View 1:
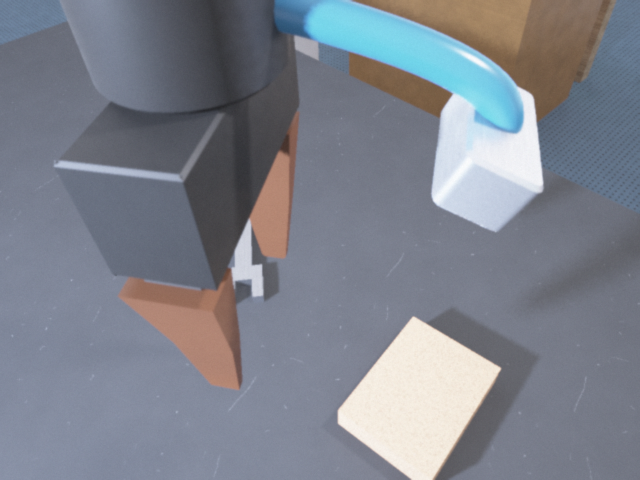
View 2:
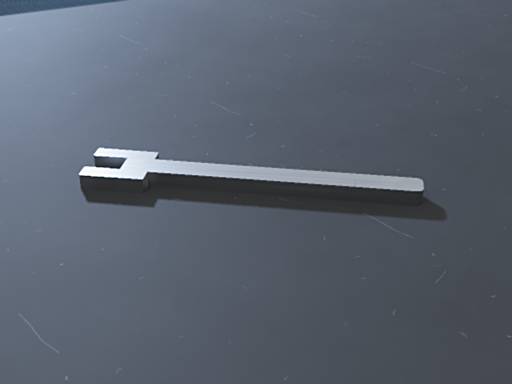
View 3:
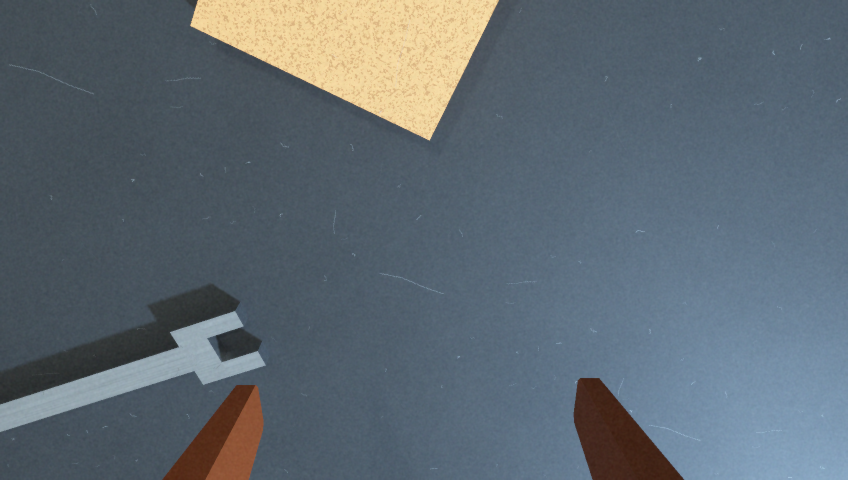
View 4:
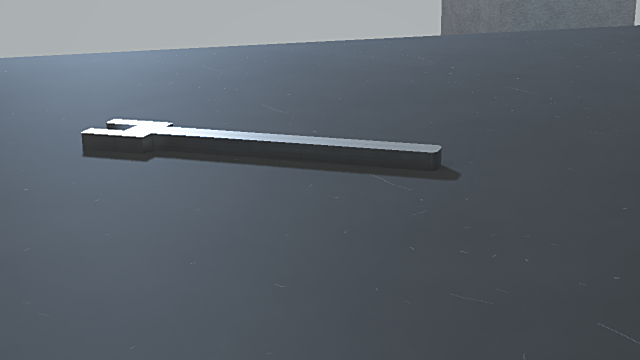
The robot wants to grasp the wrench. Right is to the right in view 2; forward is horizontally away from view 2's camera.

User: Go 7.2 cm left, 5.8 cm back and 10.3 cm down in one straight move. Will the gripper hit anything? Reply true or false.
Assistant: true
